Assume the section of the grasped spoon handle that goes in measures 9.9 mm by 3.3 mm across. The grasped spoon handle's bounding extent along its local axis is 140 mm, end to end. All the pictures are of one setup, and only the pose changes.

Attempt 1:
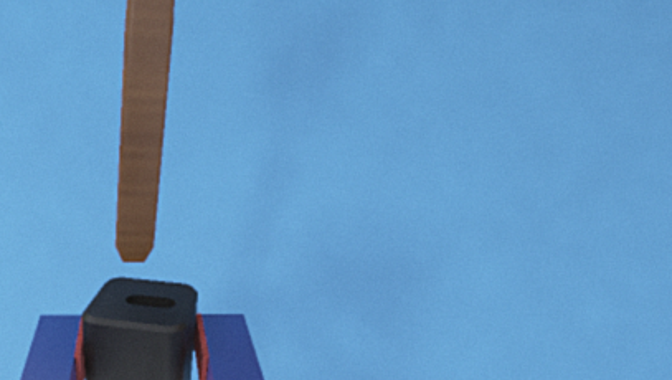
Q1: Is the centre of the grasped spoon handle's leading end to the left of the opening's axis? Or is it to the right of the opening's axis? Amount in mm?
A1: 4.4 mm left
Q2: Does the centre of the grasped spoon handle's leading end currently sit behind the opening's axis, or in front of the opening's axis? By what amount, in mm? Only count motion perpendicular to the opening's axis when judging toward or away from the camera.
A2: 9.7 mm behind
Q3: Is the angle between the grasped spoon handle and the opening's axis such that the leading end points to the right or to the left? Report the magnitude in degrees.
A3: 3° left
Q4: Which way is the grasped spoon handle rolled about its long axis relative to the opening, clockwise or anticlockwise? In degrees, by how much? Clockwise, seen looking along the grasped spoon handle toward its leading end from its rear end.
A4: 22° anticlockwise
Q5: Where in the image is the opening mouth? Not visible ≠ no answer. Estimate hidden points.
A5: (150, 301)
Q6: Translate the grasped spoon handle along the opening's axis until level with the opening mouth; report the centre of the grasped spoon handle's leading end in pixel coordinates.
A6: (133, 284)

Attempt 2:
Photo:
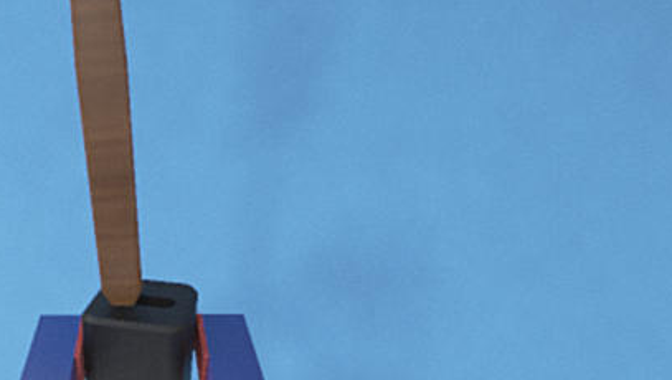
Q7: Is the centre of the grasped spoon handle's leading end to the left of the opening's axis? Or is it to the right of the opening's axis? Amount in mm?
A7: 6.6 mm left
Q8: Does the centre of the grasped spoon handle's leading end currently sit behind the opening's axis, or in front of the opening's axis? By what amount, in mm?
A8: 2.3 mm in front
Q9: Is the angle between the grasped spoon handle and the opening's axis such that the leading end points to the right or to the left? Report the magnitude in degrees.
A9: 4° right
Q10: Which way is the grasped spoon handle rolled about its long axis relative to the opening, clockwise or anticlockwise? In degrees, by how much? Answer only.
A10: 9° anticlockwise
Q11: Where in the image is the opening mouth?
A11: (150, 301)
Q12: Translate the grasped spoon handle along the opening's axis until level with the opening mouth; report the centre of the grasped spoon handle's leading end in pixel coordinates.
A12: (123, 305)

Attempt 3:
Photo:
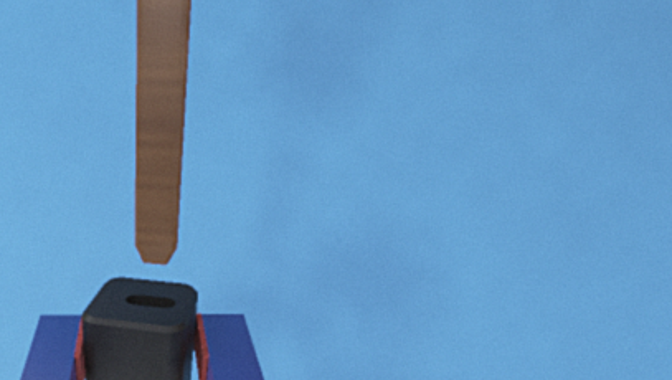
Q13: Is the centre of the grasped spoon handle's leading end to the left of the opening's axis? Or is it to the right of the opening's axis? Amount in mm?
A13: 0.9 mm right
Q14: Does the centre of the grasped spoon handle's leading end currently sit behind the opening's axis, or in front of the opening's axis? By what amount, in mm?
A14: 1.4 mm in front
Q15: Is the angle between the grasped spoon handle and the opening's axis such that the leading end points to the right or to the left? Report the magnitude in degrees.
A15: 0°
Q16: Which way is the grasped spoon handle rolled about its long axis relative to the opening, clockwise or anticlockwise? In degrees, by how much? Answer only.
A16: 2° anticlockwise
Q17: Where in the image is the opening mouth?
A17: (150, 301)
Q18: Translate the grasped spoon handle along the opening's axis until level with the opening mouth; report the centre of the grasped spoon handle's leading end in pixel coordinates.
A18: (154, 303)

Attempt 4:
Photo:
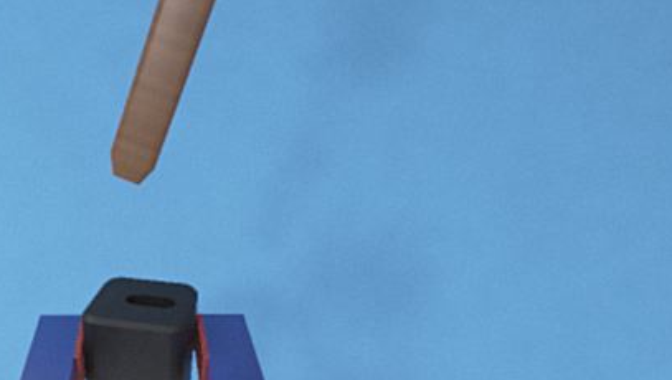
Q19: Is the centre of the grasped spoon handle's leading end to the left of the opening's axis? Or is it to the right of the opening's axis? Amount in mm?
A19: 6.0 mm left
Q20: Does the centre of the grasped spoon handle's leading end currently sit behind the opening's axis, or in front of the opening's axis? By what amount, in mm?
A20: 2.3 mm in front
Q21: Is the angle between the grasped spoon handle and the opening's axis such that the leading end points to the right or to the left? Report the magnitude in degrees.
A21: 20° left
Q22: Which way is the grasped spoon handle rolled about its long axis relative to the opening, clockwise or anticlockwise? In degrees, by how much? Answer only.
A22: 4° anticlockwise
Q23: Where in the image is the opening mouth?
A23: (150, 301)
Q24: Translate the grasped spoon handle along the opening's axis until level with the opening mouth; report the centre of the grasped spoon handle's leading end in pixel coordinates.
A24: (125, 305)

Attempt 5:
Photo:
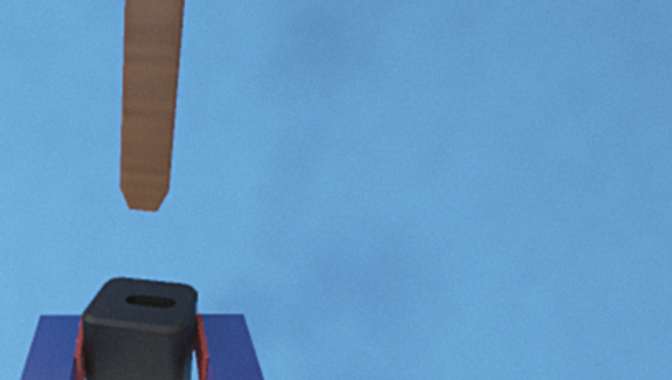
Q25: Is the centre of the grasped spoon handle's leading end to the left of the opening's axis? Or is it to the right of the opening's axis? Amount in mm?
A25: 2.1 mm left
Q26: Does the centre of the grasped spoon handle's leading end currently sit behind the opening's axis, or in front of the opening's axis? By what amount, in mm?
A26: 11.5 mm in front
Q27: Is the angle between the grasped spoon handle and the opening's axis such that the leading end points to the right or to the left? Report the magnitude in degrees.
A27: 2° left
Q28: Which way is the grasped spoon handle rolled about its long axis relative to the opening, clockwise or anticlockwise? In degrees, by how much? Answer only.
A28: 2° anticlockwise
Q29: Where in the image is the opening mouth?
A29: (150, 301)
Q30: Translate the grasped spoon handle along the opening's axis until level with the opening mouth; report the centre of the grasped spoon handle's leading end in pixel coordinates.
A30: (141, 322)
